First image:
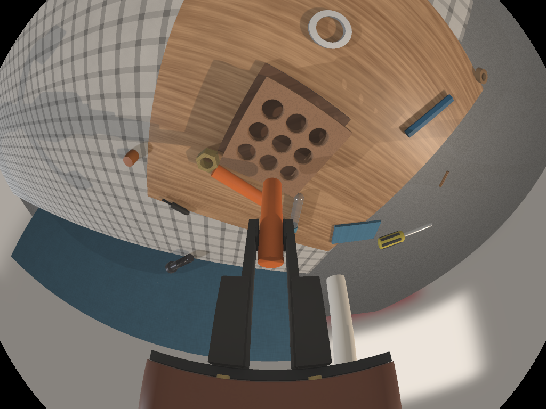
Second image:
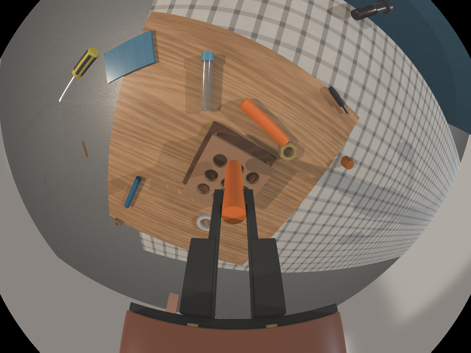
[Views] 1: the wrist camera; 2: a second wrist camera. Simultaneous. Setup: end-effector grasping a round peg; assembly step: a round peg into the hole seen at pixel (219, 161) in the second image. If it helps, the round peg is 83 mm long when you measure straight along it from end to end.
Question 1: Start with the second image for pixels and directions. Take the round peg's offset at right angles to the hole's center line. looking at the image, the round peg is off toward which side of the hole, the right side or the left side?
the right side
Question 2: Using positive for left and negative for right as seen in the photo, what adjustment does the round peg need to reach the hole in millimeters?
+17.2 mm
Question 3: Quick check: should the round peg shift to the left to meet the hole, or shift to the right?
It should shift to the left.
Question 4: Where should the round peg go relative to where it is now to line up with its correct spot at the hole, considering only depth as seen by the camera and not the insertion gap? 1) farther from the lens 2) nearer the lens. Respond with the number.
1
